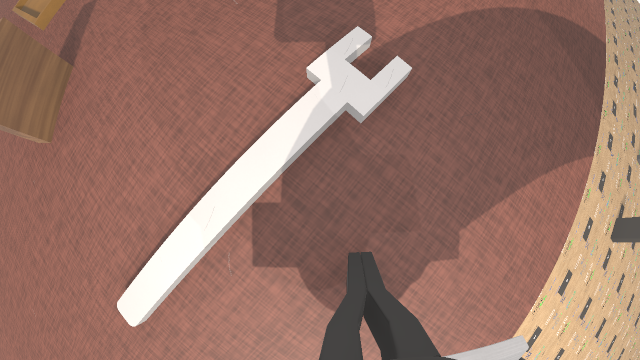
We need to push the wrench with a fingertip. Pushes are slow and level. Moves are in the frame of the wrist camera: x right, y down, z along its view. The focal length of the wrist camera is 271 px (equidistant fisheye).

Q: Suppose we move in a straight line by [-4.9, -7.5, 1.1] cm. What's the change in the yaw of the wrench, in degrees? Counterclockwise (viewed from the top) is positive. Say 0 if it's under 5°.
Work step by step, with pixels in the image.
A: The push goes from [358, 267] to [250, 100].
In the image, it goes mostly up.
The center of mass is at [254, 172].
The push's line passes right of the center of mass.
Pushing up, right of the center of mass, turns it counterclockwise.
Answer: 22
